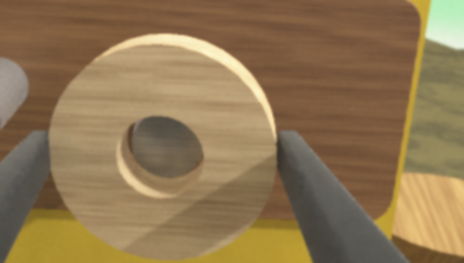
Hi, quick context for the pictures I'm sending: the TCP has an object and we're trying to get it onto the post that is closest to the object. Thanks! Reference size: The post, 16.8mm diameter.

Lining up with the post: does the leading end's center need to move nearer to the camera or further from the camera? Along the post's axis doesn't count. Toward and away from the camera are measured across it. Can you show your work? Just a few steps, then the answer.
Leading end at (167, 139), post at (167, 144)
Gap along the axis ≈ 3.2 mm
Pushed straight on, it lands at (167, 135)
Its miss has a component of 9.6 px nearer to the camera
Scale that way ≈ 4.03 px/mm
Offset = 9.6 / 4.03 = 2.4 mm
So: further
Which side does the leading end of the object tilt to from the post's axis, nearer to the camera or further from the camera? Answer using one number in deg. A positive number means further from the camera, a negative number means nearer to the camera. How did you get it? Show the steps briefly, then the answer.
Leading end at (167, 139)
10 mm back along its center line: (160, 156)
If it were straight, that would be at (166, 156)
The difference has a component of 0.1 px nearer to the camera
At about 4.39 px/mm, that's 0.1 / 4.39 = 0.0 mm
Its tail end leans asin(0.0 / 10) = 0° that way
So: 0
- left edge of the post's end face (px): (131, 142)
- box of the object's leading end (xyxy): [64, 34, 275, 235]
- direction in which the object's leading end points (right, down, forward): [0.13, -0.29, 0.95]
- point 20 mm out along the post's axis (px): (166, 180)
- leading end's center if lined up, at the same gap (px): (167, 149)
